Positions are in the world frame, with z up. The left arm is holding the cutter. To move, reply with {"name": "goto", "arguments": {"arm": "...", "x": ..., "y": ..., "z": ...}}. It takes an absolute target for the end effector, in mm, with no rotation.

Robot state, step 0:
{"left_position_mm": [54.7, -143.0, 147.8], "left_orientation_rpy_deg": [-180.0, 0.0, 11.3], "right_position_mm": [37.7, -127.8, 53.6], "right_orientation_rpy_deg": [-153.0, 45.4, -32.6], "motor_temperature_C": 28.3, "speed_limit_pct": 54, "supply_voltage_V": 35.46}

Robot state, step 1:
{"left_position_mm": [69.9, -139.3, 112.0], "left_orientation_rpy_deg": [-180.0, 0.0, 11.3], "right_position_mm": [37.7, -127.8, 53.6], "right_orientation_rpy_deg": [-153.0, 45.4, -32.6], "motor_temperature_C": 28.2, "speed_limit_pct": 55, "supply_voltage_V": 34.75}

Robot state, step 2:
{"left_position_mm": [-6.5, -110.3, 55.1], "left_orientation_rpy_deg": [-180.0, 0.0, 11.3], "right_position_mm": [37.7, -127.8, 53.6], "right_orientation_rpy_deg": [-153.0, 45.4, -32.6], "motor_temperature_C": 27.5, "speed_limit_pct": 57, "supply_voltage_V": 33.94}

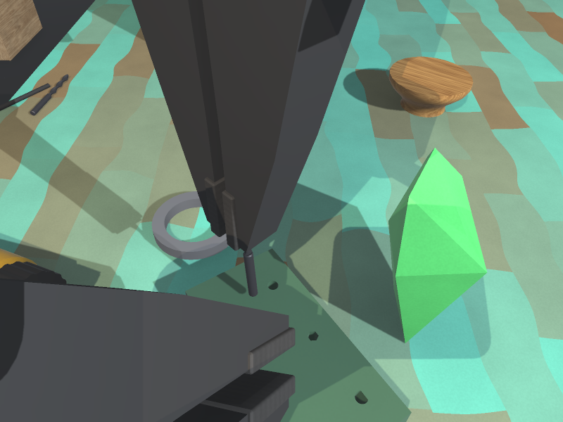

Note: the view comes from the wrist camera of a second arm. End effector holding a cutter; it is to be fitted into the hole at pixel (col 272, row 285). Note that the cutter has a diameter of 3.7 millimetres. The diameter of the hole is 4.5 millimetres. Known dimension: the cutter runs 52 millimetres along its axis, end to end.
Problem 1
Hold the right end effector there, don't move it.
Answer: {"name": "goto", "arguments": {"arm": "right", "x": 37.7, "y": -127.8, "z": 53.6}}
